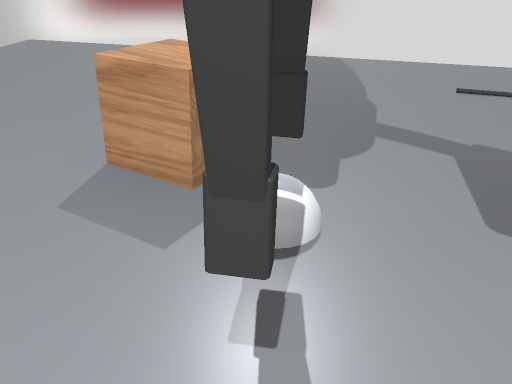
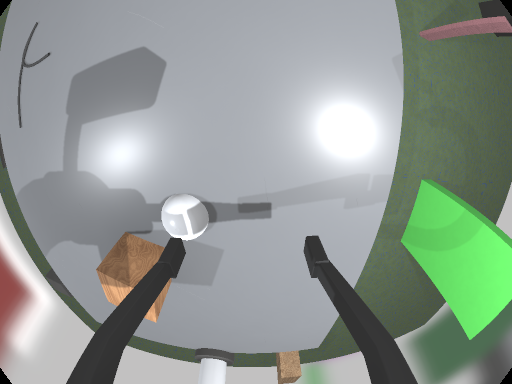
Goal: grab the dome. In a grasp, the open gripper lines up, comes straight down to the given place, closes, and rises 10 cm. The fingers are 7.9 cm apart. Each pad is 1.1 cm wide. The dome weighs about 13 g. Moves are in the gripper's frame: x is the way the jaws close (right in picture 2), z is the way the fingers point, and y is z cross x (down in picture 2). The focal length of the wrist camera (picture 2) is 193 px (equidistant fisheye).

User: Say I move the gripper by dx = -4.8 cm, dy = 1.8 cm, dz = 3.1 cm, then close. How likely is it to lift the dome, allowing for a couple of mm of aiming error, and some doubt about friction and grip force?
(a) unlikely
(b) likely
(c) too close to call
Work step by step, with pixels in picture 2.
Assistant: Open fingertips: (150, 235) and (235, 238)
Their height above the table: 1.4 cm
Way in: clear.
The fingers overlap it by 0.6 cm from their tips.
They meet a corner or a slope.
That's too steep for friction to hold.
Answer: a
